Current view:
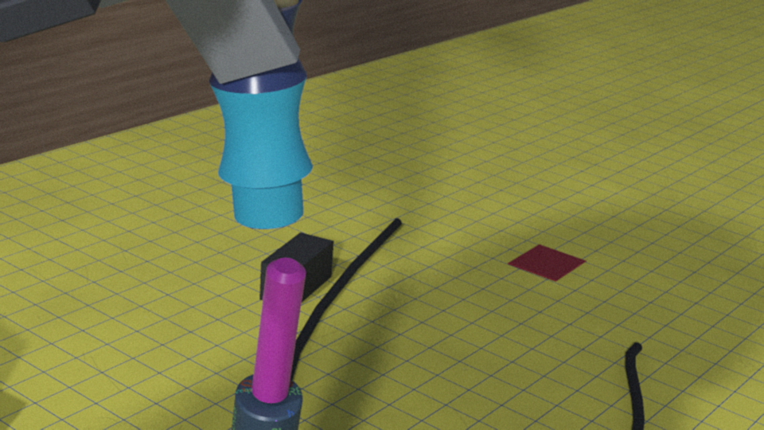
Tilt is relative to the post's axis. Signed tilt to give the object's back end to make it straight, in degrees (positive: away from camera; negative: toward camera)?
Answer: -12°

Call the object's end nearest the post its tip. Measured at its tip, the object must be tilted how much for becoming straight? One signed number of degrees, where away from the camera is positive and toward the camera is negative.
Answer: +12°

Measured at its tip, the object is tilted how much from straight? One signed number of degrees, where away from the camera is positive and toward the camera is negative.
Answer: -12°

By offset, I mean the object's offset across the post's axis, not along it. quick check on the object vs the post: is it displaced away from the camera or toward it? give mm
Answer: away from the camera, 6 mm

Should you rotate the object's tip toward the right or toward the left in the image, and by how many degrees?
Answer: Toward the left, 11°

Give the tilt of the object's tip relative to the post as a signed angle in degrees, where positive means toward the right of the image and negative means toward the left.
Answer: +11°

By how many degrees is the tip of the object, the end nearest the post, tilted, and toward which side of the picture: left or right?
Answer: 11° to the right

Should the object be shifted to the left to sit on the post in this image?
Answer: No
